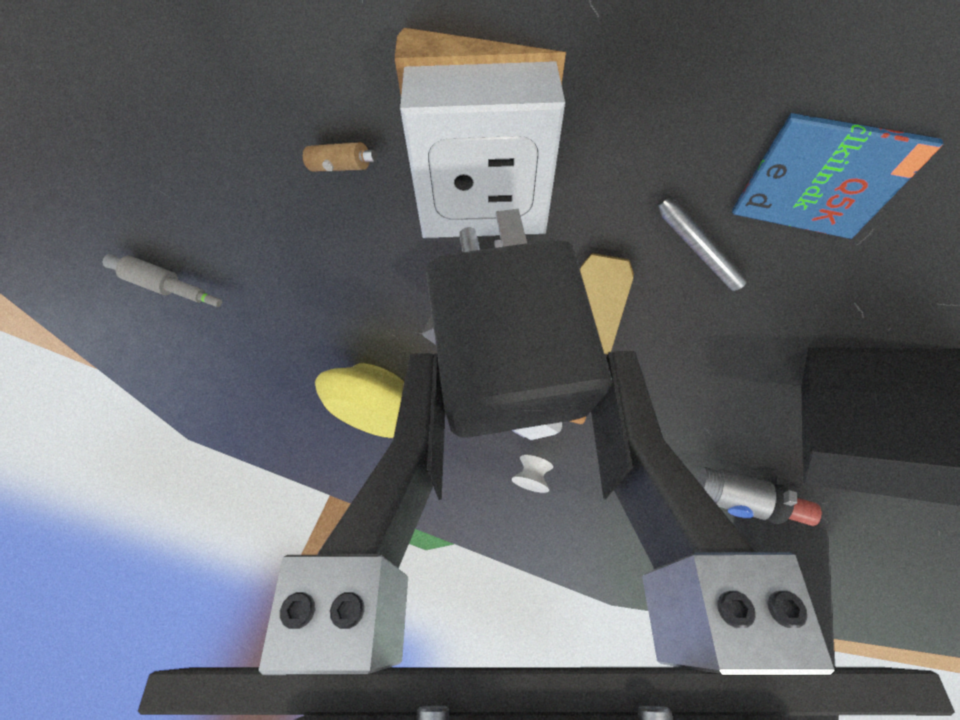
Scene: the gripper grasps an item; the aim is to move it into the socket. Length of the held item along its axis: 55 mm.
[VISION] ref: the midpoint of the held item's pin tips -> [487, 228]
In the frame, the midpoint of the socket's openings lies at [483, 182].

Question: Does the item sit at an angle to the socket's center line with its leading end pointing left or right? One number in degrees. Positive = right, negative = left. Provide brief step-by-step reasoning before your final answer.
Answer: Leading end at [487, 228]
50 mm back along its center line: [522, 395]
If it were straight, that would be at [496, 386]
The difference has a component of 26.4 px right
At about 4.27 px/mm, that's 26.4 / 4.27 = 6.2 mm
Its tail end leans asin(6.2 / 50) = 7° that way, so its leading end points left
Answer: -7
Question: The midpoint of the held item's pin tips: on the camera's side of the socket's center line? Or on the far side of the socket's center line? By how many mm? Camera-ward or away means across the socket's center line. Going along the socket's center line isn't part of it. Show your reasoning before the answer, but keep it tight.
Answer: Leading end at [487, 228], socket at [483, 182]
Gap along the axis ≈ 16.7 mm
Pushed straight in, it lands at [485, 188]
Its miss has a component of 6.6 px away from the camera
Scale that way ≈ 2.78 px/mm
Offset = 6.6 / 2.78 = 2.4 mm
Answer: far side, 2.4 mm
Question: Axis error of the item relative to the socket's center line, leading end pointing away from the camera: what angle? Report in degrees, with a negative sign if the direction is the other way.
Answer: -8
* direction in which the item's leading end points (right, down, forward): [-0.16, -0.91, 0.37]
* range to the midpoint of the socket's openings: 14.4 cm
